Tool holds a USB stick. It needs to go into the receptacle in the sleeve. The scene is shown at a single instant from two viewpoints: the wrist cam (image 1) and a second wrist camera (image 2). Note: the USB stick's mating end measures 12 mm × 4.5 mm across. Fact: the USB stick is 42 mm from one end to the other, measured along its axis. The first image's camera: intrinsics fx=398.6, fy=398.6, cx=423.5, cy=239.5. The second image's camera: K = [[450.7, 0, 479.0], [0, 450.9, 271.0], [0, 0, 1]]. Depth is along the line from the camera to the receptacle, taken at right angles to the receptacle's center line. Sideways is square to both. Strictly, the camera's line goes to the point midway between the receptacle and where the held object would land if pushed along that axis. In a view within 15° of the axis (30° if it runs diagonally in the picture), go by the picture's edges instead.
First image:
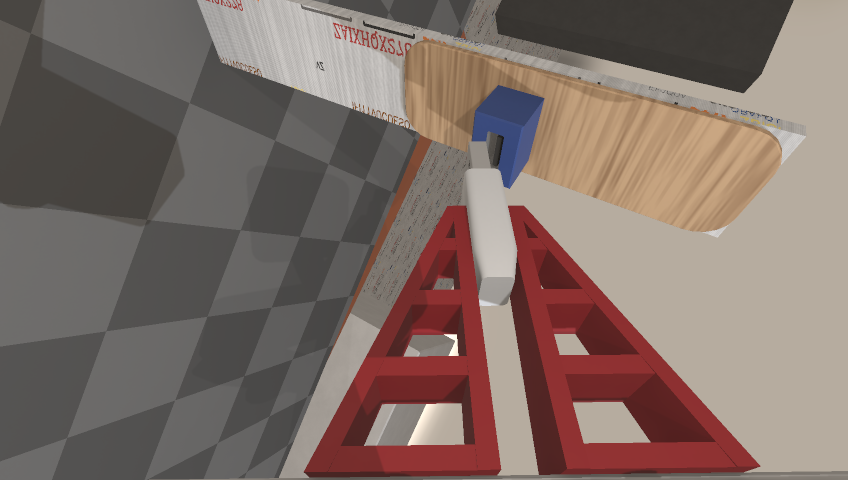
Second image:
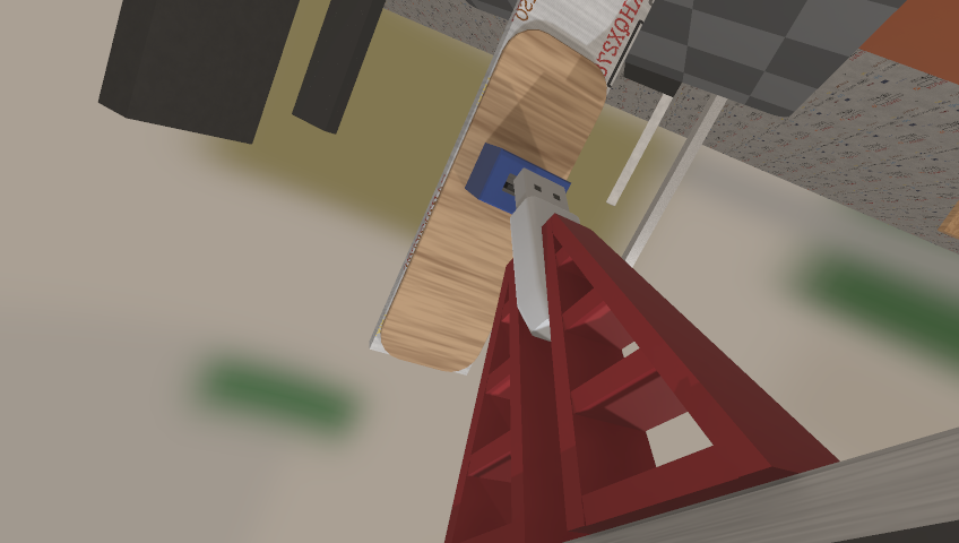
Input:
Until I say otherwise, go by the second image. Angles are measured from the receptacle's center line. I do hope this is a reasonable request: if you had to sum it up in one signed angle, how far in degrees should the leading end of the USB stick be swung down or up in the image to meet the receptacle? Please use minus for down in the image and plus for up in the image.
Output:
-31°
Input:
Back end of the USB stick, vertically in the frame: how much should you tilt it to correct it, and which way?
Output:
31°, up
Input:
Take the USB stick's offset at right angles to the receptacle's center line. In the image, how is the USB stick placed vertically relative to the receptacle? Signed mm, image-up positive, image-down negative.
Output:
+2.9 mm
